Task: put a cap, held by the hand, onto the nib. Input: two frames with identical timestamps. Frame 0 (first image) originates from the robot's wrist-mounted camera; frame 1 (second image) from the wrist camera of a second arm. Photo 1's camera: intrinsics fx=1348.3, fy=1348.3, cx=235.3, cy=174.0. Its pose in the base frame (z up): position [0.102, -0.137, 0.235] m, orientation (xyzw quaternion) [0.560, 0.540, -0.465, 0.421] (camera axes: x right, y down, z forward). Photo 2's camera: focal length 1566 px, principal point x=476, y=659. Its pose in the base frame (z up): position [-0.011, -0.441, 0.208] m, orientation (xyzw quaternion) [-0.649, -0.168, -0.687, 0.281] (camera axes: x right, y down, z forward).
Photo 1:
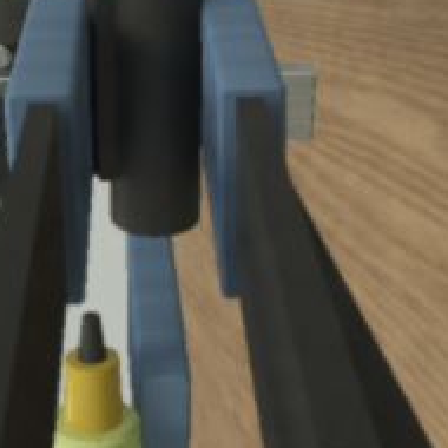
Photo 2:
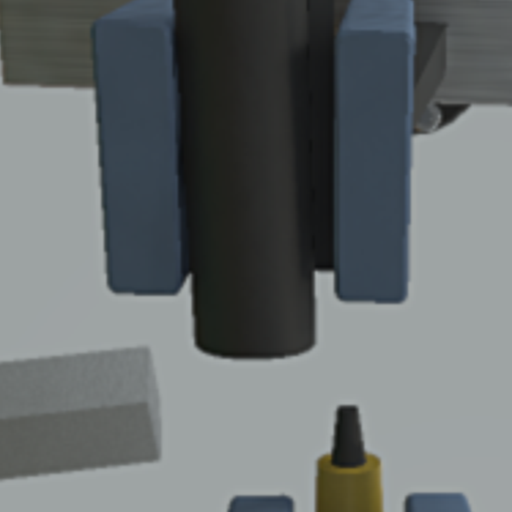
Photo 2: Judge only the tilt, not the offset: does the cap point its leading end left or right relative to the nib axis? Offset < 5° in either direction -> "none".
none

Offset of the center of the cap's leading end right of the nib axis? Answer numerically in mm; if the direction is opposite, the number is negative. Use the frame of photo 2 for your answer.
-9

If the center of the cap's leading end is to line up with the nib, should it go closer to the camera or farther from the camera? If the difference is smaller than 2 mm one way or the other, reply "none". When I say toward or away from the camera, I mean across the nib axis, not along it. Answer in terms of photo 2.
Farther

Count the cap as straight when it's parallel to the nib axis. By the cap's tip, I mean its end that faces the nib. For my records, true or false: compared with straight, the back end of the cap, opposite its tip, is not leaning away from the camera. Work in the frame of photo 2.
False

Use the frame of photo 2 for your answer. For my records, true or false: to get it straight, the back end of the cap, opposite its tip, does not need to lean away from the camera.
True
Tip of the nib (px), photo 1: x=91, y=315
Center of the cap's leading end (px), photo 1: x=155, y=218
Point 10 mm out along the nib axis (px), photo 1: x=89, y=246
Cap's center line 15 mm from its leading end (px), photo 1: x=155, y=115
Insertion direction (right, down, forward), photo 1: [-0.02, 0.93, 0.36]
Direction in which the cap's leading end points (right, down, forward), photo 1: [-0.02, 0.91, 0.40]
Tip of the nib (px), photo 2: x=347, y=408
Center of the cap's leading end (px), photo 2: x=255, y=345
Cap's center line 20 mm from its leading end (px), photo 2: x=246, y=138
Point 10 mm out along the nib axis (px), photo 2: x=345, y=318
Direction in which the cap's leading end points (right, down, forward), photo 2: [-0.02, 0.90, 0.43]
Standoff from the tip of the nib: 10 mm
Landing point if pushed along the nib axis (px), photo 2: x=260, y=437
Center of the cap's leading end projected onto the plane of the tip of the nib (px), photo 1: x=155, y=283
